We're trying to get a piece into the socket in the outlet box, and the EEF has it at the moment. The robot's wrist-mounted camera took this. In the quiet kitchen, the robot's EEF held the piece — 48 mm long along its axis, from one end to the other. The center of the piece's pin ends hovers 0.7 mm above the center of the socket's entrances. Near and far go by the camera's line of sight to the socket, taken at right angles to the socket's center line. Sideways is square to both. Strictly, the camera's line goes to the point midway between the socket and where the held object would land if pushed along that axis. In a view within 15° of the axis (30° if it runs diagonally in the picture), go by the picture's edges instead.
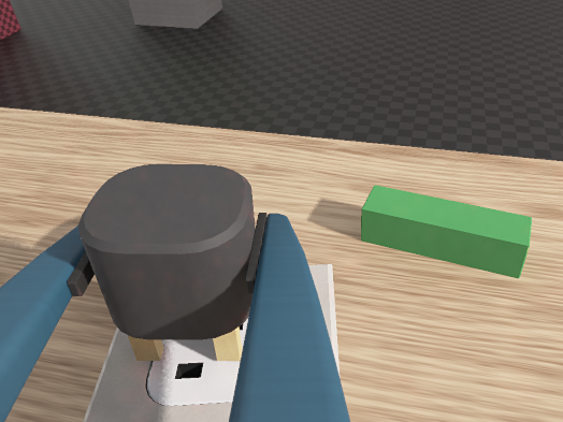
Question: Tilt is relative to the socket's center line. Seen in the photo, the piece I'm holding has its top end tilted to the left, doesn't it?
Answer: No
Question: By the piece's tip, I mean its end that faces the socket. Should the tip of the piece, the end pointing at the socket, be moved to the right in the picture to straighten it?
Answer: Yes
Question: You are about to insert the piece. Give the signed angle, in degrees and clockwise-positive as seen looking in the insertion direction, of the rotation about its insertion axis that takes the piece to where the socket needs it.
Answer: -2°
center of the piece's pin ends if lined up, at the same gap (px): (233, 337)
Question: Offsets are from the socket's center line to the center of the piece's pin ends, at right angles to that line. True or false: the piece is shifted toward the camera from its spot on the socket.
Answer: False
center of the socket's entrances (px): (233, 339)
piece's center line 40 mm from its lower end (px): (174, 225)
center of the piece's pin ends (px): (197, 328)
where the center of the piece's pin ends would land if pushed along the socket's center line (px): (198, 329)
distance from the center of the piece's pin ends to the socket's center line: 11.6 mm
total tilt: 2°
